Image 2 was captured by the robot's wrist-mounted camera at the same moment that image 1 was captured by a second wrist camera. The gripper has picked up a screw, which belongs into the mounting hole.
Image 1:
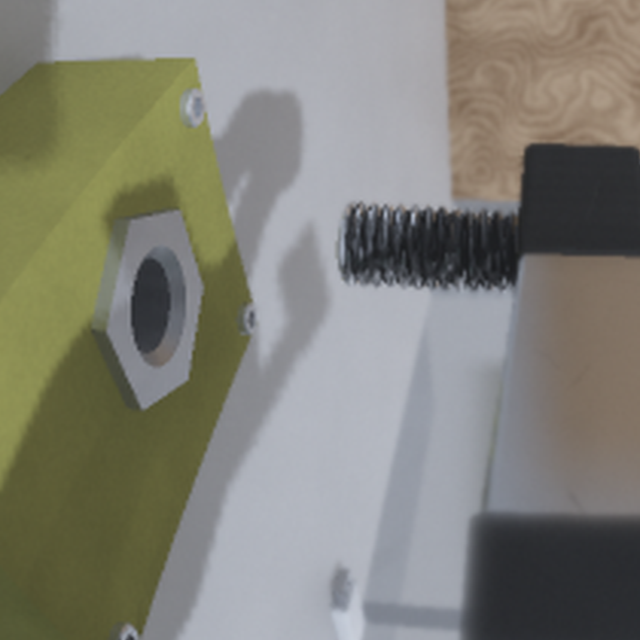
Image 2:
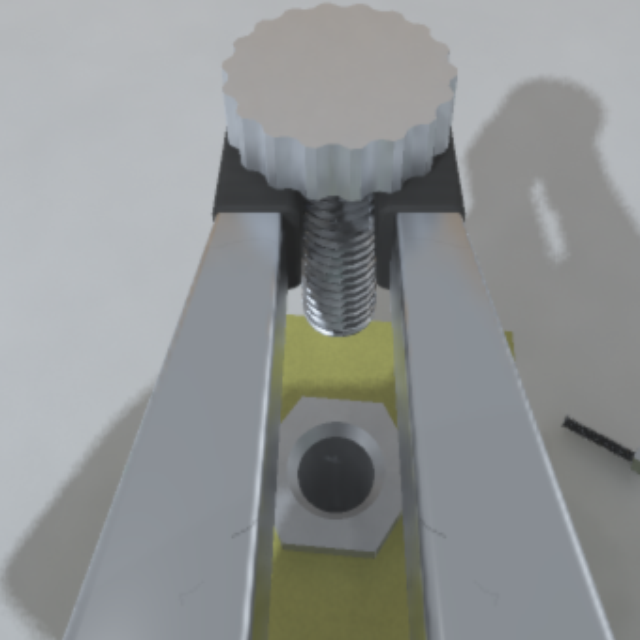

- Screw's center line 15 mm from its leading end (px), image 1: (453, 248)
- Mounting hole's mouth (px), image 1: (160, 306)
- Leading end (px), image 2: (339, 307)
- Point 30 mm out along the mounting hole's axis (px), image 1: (372, 321)
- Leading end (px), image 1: (348, 243)
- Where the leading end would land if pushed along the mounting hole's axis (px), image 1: (195, 236)

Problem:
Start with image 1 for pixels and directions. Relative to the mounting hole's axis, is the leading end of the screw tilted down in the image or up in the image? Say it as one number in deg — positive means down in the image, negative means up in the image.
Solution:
-1
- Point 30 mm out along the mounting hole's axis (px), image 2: (335, 365)
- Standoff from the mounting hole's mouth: 23.7 mm

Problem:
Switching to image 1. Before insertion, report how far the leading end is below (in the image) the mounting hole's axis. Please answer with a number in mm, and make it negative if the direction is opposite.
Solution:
-10.2

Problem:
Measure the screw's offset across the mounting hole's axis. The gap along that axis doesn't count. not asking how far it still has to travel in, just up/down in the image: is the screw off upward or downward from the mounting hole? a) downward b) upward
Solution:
b

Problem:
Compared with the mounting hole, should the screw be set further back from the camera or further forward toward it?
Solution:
Further forward

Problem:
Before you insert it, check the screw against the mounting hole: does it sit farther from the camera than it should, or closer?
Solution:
Farther
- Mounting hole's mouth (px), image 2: (336, 468)
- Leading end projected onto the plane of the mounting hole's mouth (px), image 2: (339, 388)

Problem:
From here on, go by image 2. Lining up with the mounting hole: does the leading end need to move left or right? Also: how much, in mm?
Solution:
0.6 mm left

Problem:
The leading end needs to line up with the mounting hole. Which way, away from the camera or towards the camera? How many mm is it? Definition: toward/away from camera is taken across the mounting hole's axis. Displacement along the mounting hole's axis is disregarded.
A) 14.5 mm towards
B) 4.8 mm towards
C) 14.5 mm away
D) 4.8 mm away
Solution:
A

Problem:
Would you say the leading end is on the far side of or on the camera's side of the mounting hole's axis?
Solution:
Far side
